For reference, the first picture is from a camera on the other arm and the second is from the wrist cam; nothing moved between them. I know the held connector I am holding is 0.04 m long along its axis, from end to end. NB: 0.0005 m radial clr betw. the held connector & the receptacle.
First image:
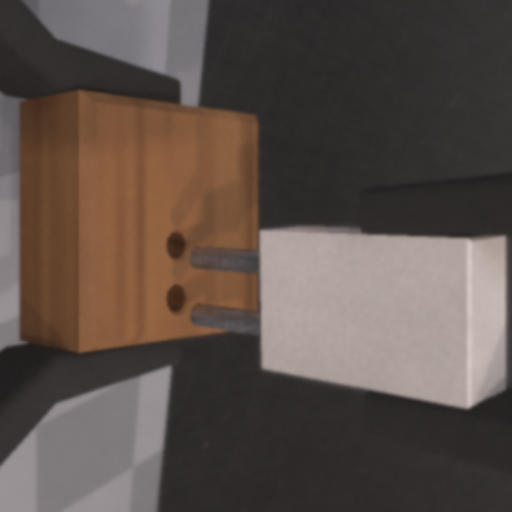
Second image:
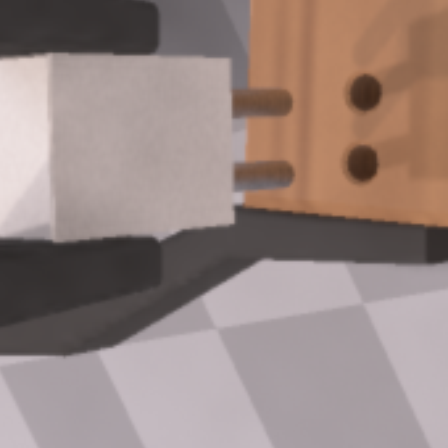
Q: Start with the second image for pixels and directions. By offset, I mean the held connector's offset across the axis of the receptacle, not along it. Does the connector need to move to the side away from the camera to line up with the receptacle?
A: No
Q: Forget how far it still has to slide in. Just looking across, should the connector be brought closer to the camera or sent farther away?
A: closer
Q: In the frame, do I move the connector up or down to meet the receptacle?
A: up
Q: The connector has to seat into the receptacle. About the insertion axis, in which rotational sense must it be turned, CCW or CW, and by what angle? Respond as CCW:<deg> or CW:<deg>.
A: CW:3.1
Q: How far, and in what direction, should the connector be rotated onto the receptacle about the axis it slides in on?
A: 3.1 degrees clockwise
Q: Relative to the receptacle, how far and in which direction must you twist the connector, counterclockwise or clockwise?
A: Twist it 3.1° clockwise.
